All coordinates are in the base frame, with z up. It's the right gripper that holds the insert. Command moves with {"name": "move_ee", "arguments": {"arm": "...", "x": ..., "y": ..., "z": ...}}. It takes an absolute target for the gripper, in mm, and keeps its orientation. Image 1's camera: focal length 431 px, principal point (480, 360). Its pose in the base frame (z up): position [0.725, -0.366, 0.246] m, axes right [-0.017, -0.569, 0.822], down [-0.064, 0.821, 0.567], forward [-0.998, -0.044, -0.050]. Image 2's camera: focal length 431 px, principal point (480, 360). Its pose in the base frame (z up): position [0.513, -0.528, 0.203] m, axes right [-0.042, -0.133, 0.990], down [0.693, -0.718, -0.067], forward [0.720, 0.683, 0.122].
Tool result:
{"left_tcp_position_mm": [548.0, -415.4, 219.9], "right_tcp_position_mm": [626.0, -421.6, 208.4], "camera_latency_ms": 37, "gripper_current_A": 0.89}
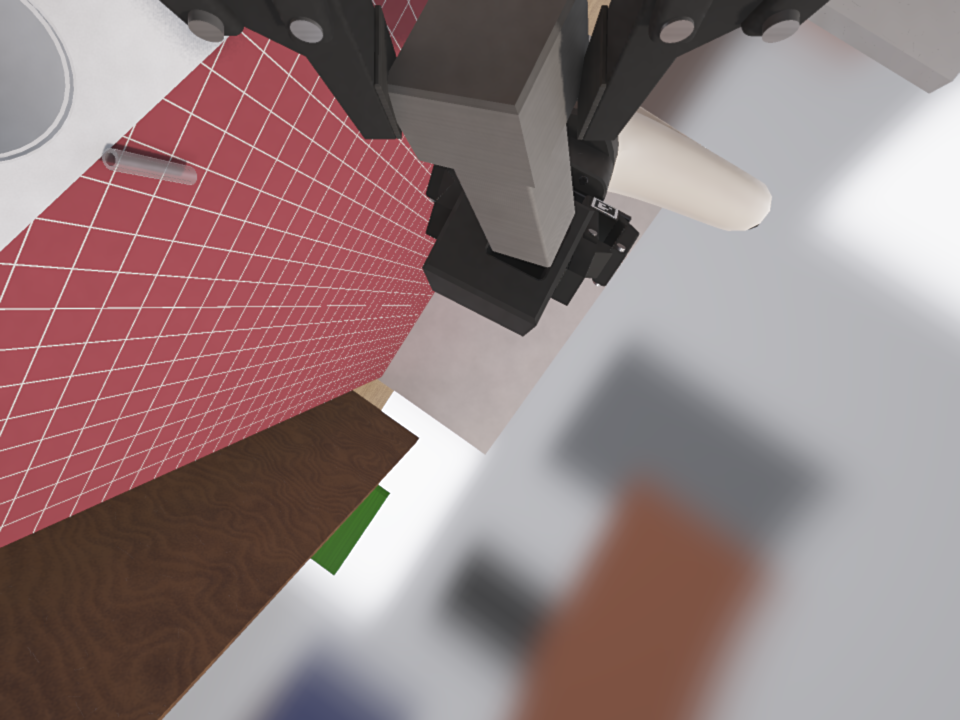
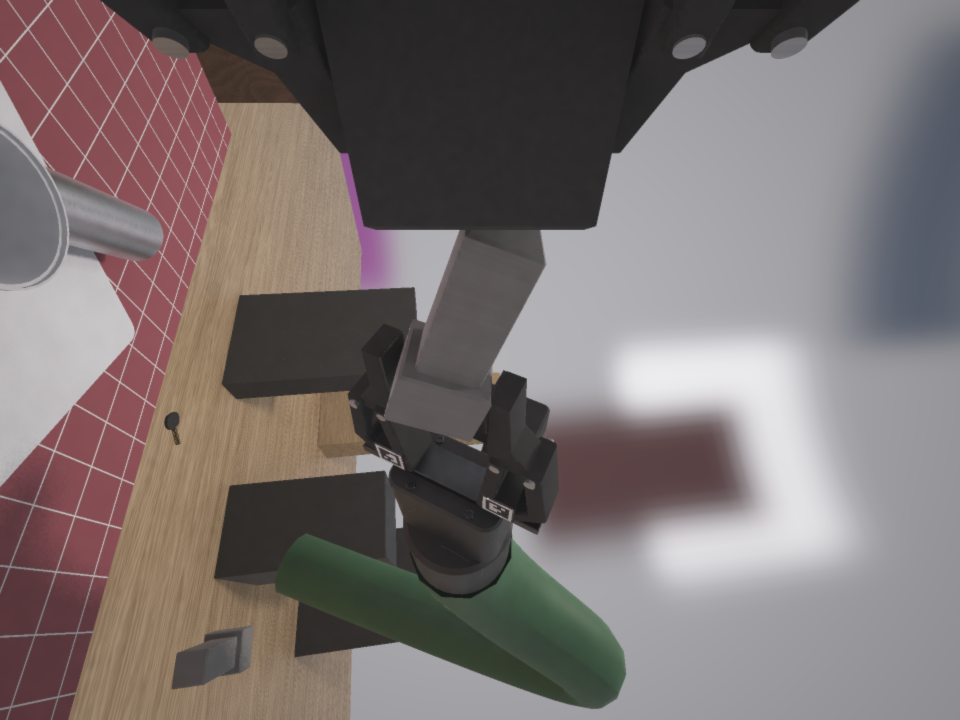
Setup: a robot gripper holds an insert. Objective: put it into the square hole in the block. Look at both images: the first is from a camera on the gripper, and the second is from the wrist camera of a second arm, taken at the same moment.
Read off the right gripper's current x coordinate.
626.0 mm

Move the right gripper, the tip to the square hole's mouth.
{"name": "move_ee", "arguments": {"arm": "right", "x": 613.9, "y": -423.1, "z": 206.6}}
